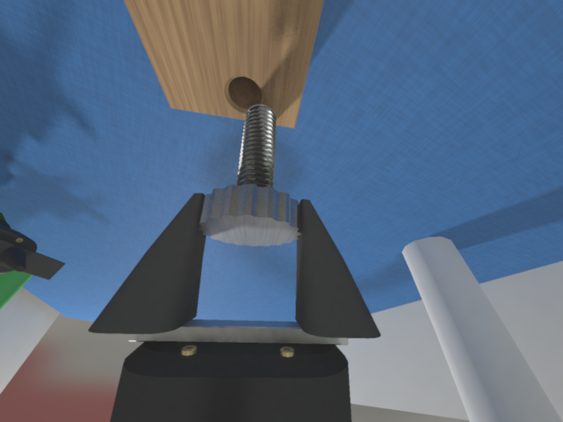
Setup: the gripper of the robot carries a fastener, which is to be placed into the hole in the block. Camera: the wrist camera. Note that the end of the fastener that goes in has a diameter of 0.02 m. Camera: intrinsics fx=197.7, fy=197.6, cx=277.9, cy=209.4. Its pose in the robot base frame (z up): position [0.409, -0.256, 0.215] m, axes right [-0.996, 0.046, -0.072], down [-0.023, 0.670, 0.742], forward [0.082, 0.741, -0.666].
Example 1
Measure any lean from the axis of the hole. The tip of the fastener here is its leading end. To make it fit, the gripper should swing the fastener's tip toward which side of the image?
Right

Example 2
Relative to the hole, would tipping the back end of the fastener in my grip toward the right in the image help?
No

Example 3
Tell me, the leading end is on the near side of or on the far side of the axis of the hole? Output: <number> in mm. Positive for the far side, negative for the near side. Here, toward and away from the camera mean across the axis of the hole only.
8.3

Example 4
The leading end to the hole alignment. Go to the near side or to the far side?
Near side

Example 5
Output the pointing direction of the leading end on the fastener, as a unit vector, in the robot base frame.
[0.03, -0.30, -0.95]

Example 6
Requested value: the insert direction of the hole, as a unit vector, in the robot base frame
[-0.05, -0.27, -0.96]

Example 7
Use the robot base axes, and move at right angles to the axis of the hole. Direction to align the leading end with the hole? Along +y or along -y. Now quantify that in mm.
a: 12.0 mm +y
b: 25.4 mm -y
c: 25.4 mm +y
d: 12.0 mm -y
d

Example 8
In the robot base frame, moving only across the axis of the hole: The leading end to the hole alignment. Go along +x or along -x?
+x
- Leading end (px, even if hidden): [261, 116]
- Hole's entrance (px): [244, 96]
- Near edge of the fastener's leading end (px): [264, 104]
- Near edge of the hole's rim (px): [247, 80]
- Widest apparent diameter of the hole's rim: 37 px
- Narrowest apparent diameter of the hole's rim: 29 px
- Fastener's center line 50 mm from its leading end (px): [255, 182]
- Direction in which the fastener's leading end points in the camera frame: [0.03, -0.91, 0.41]
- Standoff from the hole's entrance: 1.8 mm
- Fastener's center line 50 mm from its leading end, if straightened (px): [247, 181]
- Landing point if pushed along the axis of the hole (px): [261, 114]
